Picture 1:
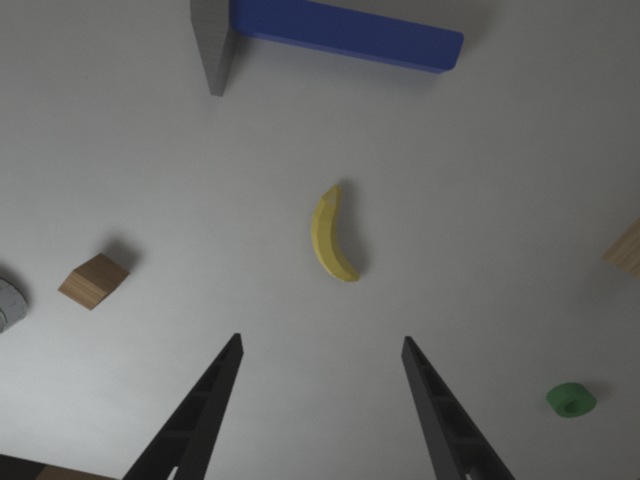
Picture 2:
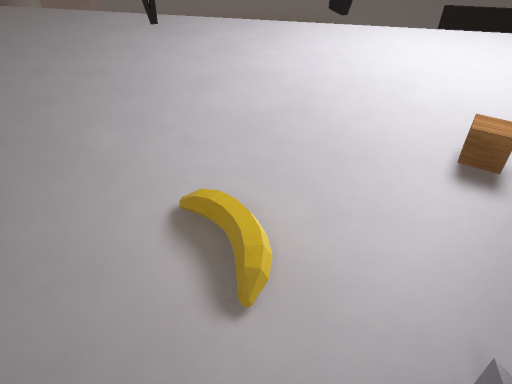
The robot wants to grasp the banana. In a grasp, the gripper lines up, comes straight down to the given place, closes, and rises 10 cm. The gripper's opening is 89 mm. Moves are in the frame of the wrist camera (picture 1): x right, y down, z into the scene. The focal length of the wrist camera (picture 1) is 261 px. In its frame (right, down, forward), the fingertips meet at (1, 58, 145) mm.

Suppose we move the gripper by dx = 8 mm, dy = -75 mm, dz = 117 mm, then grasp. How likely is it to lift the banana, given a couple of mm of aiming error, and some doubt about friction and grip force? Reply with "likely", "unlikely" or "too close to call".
unlikely
